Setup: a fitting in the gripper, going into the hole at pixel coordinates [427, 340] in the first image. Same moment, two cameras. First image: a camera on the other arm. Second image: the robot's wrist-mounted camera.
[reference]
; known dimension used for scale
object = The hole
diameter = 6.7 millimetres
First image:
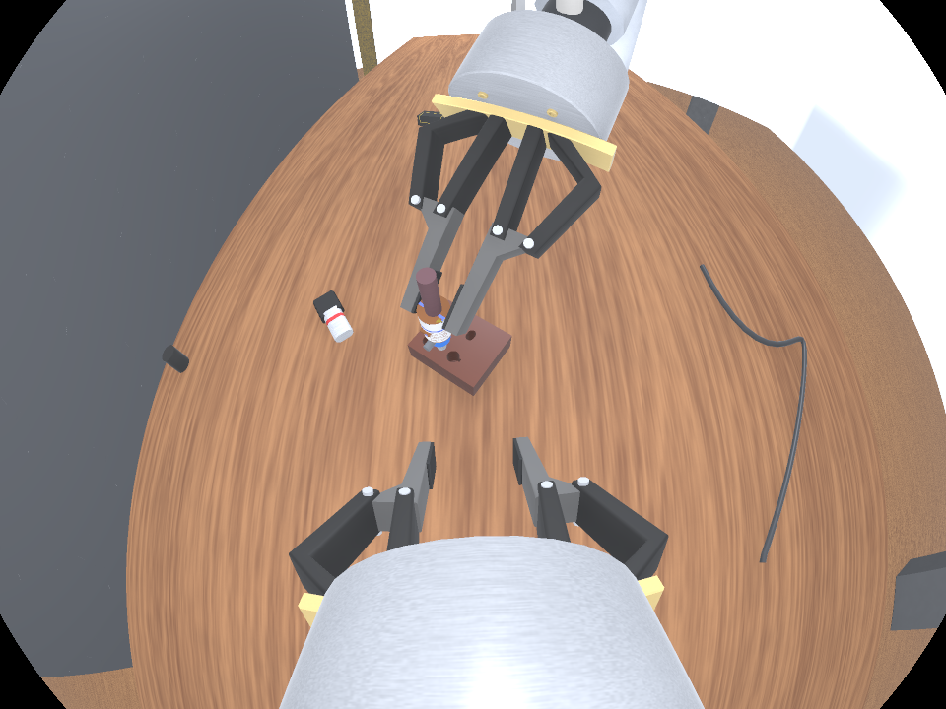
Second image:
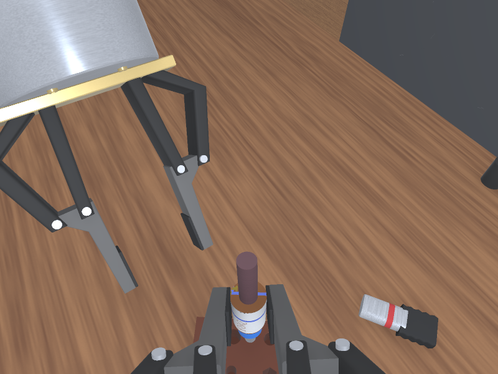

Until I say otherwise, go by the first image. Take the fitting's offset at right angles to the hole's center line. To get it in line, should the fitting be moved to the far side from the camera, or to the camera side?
To the far side from the camera, 7.5 mm.
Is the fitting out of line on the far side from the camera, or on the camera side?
On the camera side, 7.5 mm.
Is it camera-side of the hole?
Yes.
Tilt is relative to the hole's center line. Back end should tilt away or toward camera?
away
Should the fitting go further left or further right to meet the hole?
left
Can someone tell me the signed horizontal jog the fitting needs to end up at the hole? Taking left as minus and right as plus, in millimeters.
-7.7 mm
